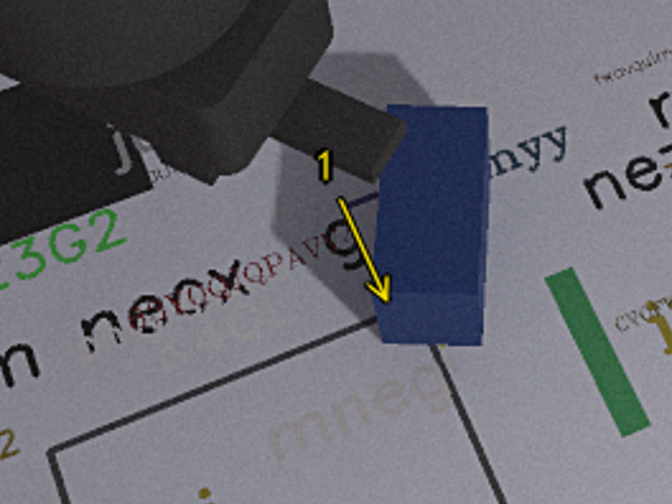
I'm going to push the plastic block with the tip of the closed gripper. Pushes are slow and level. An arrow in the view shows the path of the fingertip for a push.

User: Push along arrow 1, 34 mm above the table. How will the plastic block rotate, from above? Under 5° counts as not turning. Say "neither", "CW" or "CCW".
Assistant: CCW
